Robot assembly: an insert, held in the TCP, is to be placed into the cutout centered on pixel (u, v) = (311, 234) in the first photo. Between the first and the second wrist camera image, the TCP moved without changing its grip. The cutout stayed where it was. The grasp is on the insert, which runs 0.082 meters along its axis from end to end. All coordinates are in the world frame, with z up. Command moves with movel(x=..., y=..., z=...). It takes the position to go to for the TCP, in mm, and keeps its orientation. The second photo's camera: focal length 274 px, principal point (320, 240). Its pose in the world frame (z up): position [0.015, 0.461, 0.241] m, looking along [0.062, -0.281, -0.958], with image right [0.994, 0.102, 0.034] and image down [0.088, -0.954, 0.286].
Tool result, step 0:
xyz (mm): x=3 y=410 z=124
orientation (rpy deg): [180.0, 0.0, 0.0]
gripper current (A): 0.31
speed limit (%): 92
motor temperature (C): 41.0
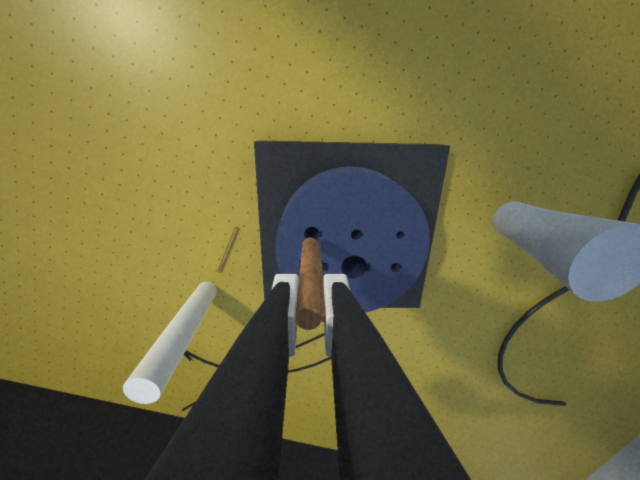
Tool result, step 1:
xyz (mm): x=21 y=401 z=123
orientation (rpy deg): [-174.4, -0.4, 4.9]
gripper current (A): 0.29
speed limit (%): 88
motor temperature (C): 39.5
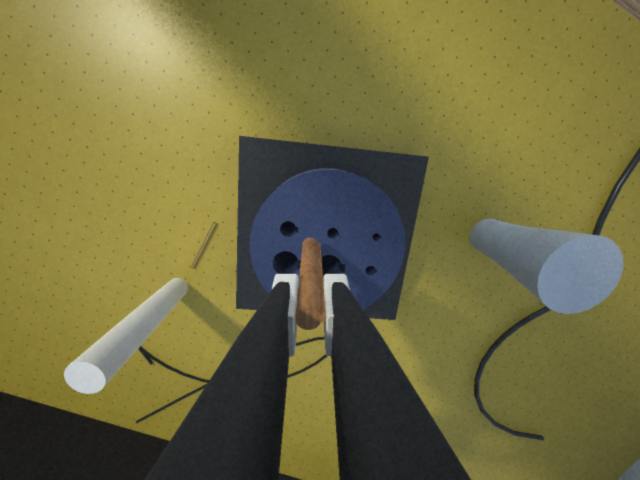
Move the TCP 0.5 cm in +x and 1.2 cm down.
movel(x=26, y=401, z=111)
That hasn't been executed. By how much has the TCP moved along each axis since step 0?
x=18 y=-9 z=-1
